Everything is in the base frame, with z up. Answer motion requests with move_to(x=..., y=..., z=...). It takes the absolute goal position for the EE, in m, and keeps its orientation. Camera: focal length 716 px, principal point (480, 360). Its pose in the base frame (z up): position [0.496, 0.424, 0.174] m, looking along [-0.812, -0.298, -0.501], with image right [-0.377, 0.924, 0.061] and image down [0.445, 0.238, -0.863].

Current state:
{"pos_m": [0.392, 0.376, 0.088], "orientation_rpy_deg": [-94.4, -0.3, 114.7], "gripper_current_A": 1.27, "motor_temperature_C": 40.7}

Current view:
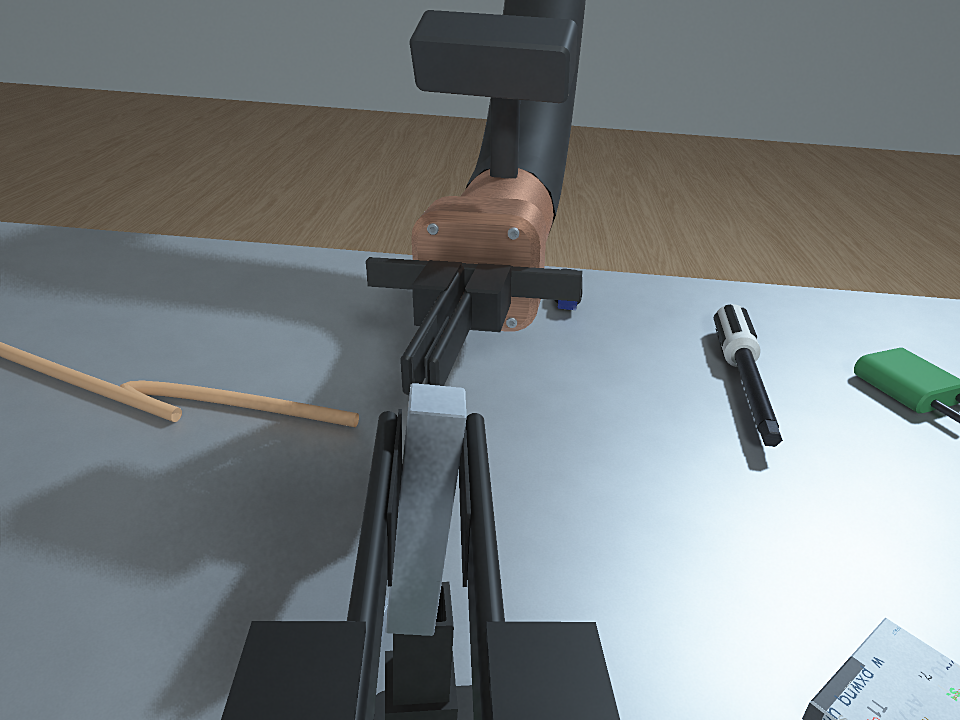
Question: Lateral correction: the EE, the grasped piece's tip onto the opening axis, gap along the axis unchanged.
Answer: move_to(x=0.383, y=0.375, z=0.088)
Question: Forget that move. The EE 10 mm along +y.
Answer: move_to(x=0.392, y=0.386, z=0.088)
